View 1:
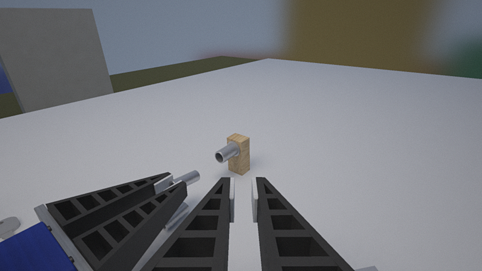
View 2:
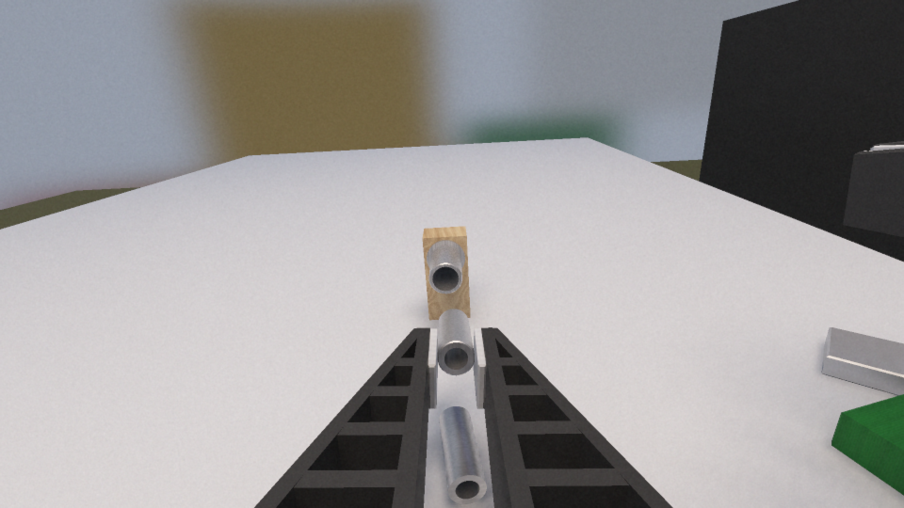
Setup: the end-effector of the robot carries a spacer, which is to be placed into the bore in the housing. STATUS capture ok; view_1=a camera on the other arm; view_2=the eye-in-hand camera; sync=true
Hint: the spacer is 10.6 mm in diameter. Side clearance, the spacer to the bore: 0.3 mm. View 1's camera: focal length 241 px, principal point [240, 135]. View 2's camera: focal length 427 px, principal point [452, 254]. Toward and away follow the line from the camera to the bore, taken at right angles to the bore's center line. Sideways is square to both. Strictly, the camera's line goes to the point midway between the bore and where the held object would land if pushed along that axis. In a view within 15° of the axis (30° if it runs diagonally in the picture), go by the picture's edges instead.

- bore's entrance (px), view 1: [219, 157]
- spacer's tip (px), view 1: [196, 175]
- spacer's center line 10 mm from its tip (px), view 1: [188, 179]
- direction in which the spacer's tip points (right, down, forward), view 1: [0.59, -0.22, 0.78]
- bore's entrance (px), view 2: [445, 279]
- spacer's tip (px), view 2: [453, 323]
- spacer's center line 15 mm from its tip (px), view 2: [454, 340]
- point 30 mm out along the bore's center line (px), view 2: [445, 313]
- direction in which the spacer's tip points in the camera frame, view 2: [-0.02, -0.20, 0.98]
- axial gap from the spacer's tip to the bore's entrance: 35.2 mm
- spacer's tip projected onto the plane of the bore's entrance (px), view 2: [452, 281]
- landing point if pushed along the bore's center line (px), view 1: [221, 159]
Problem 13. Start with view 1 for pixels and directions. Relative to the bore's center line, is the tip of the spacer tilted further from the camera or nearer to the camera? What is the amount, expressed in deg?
7 degrees further
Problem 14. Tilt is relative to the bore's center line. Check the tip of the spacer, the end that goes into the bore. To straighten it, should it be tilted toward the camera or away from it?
Toward the camera
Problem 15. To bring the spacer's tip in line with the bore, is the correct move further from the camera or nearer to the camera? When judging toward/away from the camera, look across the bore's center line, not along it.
further
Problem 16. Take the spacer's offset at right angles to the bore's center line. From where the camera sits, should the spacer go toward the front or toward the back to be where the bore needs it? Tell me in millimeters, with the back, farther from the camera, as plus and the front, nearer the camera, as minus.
+1.3 mm
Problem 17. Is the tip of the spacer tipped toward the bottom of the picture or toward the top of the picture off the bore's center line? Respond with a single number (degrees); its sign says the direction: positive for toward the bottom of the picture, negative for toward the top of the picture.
+6
